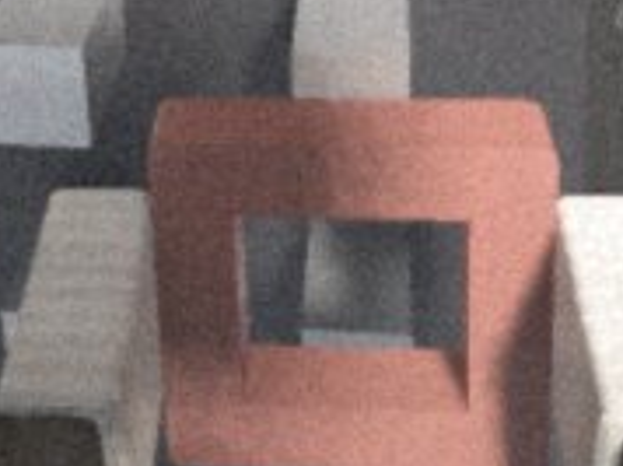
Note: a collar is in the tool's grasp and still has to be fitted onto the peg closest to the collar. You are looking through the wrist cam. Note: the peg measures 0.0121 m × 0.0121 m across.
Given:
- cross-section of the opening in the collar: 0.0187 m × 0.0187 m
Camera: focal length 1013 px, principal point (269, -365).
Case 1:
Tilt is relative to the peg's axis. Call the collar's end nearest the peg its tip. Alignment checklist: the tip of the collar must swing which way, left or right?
right
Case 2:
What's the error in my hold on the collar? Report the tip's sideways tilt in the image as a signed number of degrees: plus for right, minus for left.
-2°
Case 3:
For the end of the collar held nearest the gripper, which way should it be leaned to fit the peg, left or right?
left
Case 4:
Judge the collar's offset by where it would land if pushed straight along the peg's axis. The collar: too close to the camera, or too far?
Too far
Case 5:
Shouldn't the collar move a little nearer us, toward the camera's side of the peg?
Yes
